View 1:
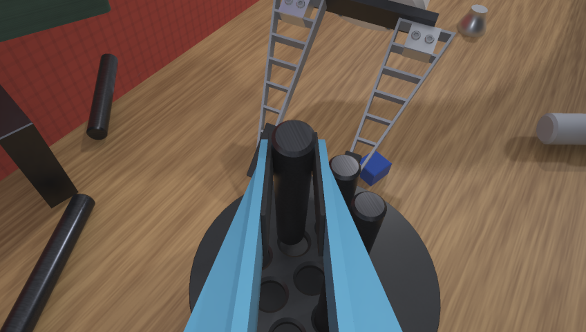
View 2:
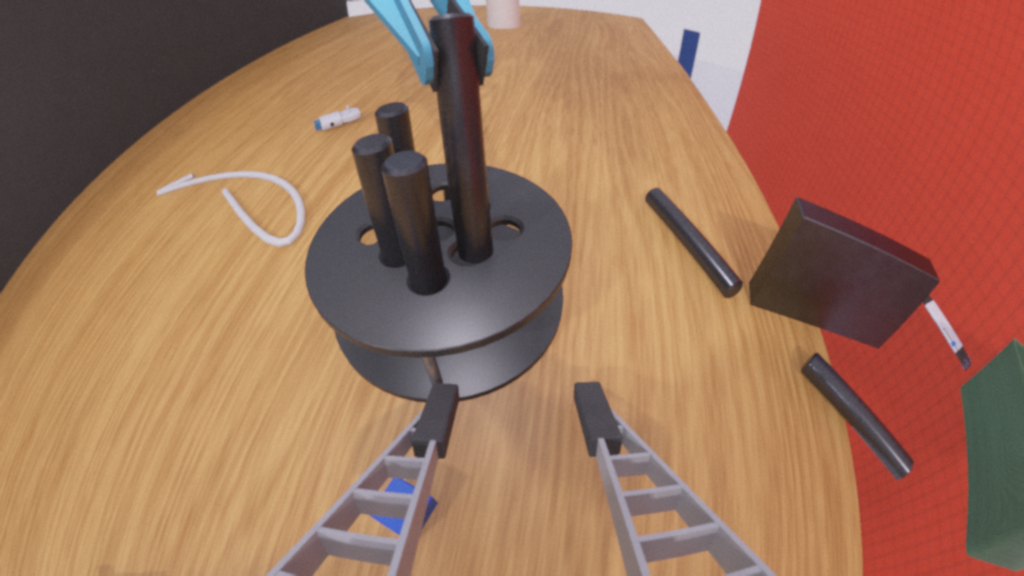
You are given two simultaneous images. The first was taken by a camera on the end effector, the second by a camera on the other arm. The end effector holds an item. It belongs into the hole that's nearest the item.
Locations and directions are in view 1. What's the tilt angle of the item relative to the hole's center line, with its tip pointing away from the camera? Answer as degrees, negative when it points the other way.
+10
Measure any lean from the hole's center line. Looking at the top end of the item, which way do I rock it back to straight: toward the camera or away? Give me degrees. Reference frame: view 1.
Away from the camera, 10°
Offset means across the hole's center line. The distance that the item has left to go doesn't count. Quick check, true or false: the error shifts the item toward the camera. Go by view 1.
False
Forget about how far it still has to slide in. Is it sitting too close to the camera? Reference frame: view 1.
No
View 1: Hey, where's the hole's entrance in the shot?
(294, 241)
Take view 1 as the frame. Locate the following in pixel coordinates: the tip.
(290, 232)
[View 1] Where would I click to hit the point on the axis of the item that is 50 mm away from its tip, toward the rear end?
(292, 187)
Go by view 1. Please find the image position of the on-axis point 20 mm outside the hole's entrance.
(296, 219)
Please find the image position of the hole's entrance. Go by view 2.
(468, 251)
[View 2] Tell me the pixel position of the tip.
(476, 255)
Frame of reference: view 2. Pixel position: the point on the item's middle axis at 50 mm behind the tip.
(461, 124)
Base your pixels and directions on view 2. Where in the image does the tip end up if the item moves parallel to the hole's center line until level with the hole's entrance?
(476, 257)
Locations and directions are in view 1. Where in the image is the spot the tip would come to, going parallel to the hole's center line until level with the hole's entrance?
(290, 233)
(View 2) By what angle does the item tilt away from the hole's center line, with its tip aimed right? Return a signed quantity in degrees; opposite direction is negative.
+2
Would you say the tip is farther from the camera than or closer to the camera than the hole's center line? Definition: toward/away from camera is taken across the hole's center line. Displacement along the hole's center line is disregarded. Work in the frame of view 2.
closer
